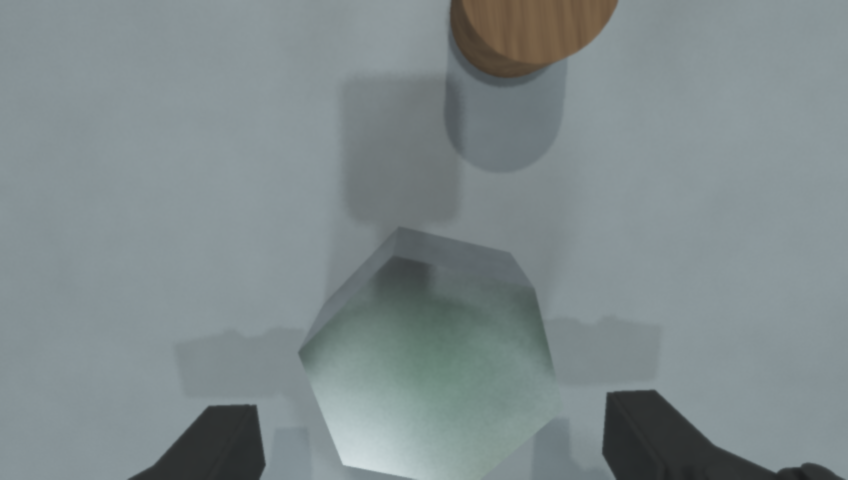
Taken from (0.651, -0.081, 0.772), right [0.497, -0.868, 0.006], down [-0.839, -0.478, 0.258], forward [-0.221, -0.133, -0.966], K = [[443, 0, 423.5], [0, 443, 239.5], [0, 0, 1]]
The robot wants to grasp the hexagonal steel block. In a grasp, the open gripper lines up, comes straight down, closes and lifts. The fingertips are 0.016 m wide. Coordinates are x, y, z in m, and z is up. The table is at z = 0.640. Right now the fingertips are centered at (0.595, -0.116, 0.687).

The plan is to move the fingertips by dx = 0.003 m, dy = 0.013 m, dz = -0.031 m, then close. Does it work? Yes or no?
No
